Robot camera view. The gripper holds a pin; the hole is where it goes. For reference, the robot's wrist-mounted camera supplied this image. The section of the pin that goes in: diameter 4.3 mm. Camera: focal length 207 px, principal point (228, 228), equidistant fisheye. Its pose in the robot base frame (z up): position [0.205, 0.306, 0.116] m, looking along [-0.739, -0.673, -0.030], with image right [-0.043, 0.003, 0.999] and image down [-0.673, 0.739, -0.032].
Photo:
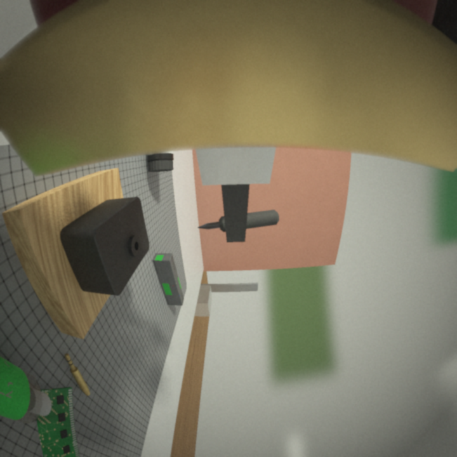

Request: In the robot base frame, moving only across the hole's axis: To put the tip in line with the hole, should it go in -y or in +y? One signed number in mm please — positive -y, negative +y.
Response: -11
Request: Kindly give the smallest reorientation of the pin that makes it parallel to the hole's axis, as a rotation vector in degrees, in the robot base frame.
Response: [-9, 1, 0]
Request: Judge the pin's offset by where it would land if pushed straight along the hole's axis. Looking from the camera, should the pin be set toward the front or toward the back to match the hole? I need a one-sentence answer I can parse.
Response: It should be set toward the front.
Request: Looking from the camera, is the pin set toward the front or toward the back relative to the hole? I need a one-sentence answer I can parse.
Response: It is set toward the back.
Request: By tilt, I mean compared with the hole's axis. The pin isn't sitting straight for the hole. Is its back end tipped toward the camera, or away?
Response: Away
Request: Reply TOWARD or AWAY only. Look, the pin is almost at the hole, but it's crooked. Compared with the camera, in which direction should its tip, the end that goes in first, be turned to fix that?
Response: AWAY
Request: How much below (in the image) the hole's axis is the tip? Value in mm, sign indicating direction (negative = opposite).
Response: -11
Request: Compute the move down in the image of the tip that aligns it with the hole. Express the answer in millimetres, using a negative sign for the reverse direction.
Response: 11
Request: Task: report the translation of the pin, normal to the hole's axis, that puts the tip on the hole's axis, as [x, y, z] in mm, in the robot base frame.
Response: [-3.9, 11.1, 0.0]
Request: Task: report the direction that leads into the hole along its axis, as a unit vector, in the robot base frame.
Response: [0.00, 0.00, -1.00]
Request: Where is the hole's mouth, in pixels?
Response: (136, 246)
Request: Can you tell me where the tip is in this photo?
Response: (197, 227)
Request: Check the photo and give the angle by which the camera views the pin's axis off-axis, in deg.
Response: 86°
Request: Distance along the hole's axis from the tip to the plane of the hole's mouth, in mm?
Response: 41 mm
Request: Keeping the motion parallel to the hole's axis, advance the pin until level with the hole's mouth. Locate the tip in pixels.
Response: (138, 229)
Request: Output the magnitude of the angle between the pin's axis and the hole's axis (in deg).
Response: 9°
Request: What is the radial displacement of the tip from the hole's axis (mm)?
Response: 12 mm
